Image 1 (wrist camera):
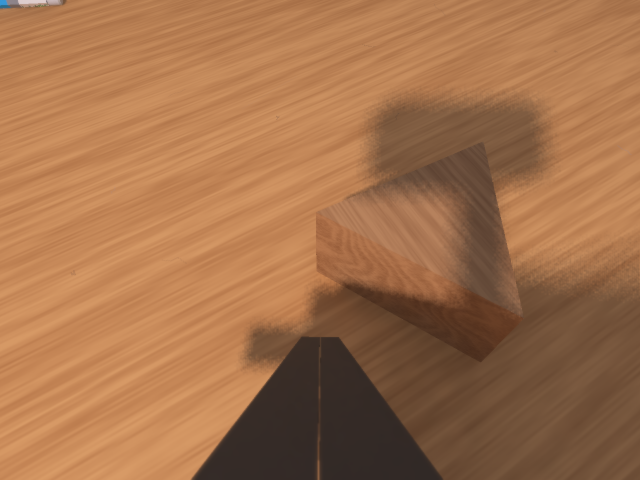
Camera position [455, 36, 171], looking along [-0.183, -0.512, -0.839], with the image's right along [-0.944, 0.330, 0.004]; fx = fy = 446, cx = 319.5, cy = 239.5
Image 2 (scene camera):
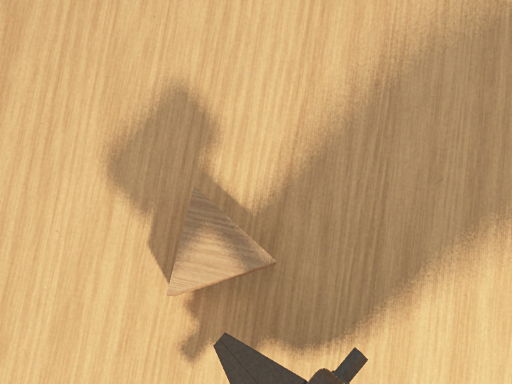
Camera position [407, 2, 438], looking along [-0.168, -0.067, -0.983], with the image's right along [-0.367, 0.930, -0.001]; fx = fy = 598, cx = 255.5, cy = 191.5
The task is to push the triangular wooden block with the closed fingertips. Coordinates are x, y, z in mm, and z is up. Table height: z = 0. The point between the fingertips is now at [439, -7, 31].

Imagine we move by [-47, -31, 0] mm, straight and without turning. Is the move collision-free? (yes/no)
no

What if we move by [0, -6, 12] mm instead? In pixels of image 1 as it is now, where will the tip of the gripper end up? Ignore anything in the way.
[313, 325]

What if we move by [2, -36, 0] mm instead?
[281, 265]
